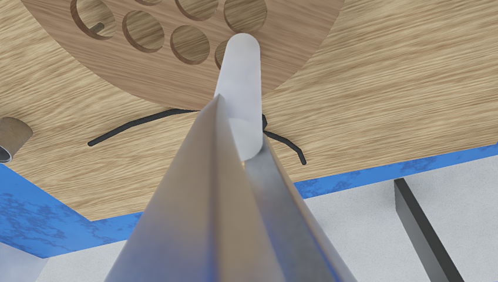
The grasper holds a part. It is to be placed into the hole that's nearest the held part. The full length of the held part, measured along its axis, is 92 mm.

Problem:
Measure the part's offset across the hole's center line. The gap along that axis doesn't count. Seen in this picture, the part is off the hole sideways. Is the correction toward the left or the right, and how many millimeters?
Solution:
Toward the left, 5.8 mm
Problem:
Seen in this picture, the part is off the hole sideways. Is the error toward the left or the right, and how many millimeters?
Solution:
Toward the right, 5.8 mm
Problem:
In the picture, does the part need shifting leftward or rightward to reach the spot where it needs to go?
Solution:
It needs shifting leftward.
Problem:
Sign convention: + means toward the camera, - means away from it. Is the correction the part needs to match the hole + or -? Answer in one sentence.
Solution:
The correction is -.
